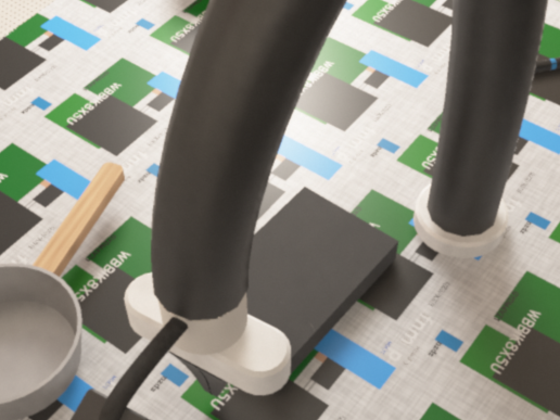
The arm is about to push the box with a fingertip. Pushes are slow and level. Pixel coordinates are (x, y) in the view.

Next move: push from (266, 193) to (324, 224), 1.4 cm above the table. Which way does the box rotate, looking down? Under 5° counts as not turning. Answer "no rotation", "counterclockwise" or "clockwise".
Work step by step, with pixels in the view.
In the view, it goes mostly right.
The center of mass is at (293, 279).
The push's line passes above the center of mass.
Pushing right, above the center of mass, turns it clockwise.
Answer: clockwise
